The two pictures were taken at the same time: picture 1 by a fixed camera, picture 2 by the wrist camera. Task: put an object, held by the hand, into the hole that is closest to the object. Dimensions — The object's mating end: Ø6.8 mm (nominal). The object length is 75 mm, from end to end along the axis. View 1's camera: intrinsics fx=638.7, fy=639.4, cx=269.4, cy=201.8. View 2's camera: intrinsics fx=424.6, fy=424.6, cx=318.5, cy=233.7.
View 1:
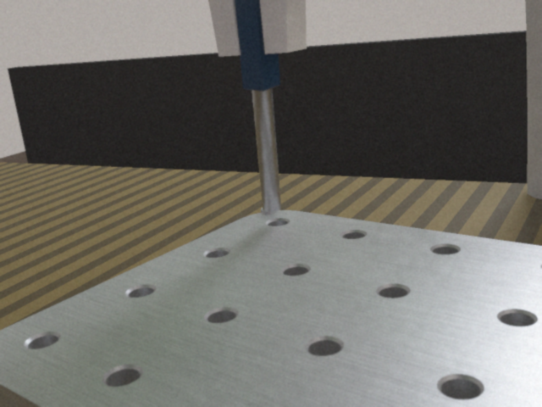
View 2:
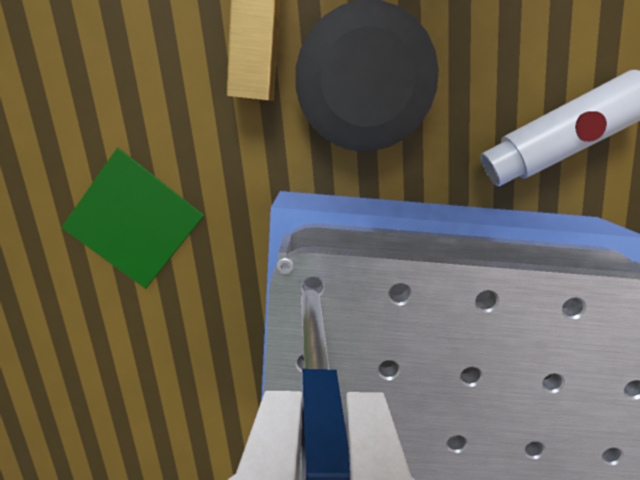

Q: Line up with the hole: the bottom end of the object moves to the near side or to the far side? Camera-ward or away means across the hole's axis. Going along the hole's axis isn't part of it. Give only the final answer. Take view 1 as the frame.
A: Far side

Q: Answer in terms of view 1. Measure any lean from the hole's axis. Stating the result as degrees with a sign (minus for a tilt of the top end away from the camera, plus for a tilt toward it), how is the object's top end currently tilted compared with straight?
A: +6°

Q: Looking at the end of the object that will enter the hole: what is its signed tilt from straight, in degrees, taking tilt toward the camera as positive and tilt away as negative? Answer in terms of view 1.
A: -6°

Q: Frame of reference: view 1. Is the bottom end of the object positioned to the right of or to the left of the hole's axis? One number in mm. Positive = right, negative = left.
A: -1.6

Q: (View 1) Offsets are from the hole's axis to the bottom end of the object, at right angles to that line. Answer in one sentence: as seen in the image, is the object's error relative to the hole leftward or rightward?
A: Its error is leftward.

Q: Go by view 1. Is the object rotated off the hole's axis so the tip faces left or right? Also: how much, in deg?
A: Left, 1 degree

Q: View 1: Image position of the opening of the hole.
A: [277, 222]

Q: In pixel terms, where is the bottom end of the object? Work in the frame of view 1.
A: [271, 208]

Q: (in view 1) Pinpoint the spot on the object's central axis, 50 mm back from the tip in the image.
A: [260, 69]

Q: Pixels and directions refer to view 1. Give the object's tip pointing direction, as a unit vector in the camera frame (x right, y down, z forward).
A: [0.08, 0.92, 0.39]

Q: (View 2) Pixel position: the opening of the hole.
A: [312, 287]

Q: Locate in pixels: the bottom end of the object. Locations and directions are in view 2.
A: [310, 298]

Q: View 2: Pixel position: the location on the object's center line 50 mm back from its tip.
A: [319, 398]

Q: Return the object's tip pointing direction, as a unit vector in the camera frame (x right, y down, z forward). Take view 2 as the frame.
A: [-0.06, -0.35, 0.93]

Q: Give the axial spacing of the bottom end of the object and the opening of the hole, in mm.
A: 5.8 mm

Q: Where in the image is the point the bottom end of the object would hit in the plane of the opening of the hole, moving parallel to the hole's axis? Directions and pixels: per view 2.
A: [311, 291]

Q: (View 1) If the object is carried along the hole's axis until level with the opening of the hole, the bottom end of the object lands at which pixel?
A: [273, 223]

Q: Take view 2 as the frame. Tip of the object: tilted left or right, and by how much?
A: Left by 5°

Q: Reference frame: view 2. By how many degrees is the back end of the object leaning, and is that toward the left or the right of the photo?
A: 5°, toward the right.
